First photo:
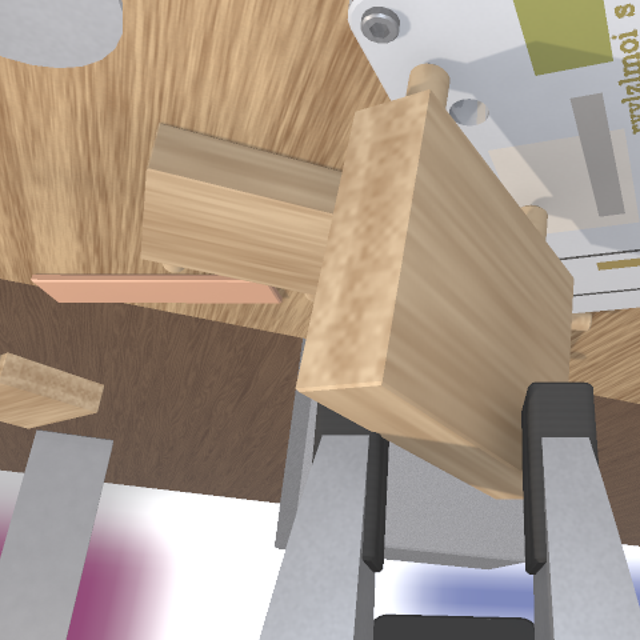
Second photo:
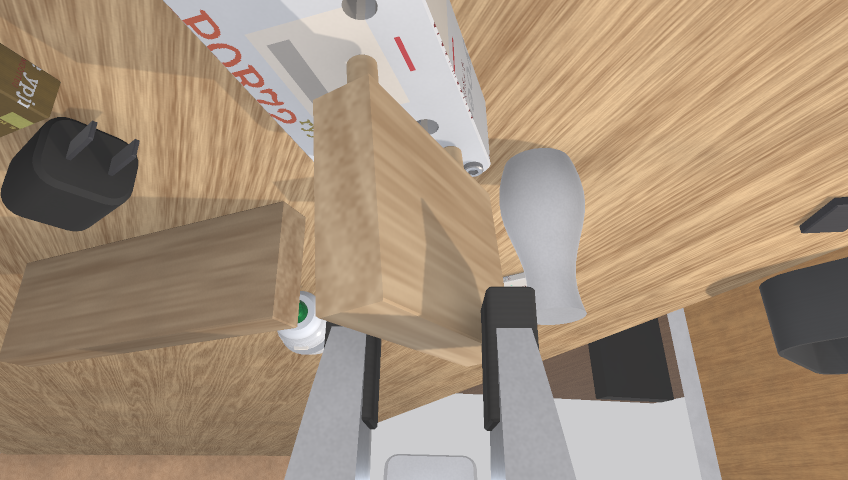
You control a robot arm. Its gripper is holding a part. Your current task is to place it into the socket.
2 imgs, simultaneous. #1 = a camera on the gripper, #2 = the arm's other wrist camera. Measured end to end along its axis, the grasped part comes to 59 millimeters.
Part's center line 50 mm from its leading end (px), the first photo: [458, 398]
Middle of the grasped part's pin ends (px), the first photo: [487, 152]
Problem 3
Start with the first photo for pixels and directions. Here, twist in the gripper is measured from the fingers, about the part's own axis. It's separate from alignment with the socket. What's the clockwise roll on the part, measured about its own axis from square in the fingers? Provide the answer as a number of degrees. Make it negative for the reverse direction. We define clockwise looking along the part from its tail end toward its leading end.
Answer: -29
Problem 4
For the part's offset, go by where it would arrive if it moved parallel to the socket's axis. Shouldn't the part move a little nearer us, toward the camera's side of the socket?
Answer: No
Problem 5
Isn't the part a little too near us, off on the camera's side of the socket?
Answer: Yes
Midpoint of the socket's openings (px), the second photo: [397, 75]
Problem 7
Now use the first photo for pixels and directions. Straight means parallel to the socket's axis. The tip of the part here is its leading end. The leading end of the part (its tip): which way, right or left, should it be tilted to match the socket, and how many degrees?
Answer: Left, 4°
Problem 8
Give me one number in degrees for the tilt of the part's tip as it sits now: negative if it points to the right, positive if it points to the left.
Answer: -4°
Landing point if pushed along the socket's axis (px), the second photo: [410, 107]
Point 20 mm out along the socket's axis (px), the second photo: [397, 146]
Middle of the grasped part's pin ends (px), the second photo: [410, 113]
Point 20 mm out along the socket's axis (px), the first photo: [497, 265]
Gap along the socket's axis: 1.9 mm
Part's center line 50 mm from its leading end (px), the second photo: [429, 298]
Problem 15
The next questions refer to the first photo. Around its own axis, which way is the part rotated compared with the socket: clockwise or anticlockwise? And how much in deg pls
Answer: Anticlockwise, 11°
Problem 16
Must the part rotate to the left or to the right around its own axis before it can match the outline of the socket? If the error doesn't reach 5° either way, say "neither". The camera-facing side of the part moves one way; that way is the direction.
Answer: Right
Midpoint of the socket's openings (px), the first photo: [498, 181]
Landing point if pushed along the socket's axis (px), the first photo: [487, 144]
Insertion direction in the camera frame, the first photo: [0.05, -0.91, 0.42]
